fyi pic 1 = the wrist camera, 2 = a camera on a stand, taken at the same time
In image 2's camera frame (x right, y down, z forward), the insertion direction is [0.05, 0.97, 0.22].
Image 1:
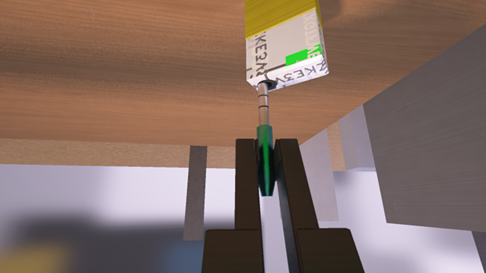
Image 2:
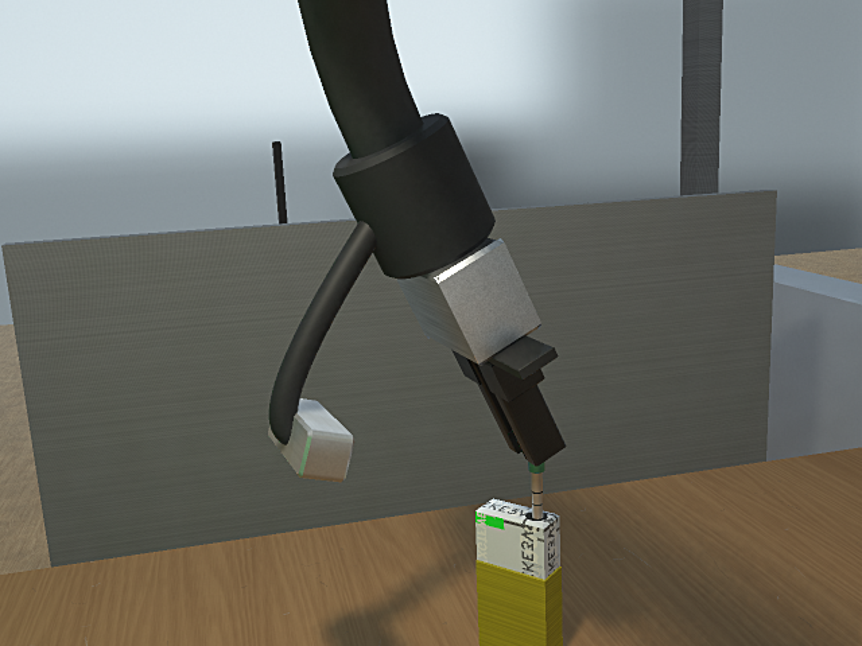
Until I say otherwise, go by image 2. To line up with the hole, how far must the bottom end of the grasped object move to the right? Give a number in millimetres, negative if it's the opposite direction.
-0.7
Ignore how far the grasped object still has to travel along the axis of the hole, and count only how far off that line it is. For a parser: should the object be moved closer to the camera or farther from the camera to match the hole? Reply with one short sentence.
It should be moved farther from the camera.
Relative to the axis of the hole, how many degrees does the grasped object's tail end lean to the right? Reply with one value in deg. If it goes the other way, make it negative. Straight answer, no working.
0.0
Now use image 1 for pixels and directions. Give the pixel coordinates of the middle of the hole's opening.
(267,84)
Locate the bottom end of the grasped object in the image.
(262,84)
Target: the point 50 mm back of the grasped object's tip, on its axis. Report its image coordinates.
(265,160)
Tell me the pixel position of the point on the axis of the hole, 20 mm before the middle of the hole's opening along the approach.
(268,113)
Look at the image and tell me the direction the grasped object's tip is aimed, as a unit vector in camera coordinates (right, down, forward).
[-0.01, -0.95, 0.31]
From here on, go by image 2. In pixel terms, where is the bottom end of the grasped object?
(537,518)
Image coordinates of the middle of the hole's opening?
(536,516)
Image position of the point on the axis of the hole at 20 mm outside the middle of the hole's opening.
(535,484)
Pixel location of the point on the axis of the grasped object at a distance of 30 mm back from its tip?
(536,469)
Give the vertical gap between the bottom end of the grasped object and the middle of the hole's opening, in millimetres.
0.1 mm
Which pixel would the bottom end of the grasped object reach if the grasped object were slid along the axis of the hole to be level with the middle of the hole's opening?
(537,518)
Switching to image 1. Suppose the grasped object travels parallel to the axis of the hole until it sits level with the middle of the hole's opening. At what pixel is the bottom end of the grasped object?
(262,84)
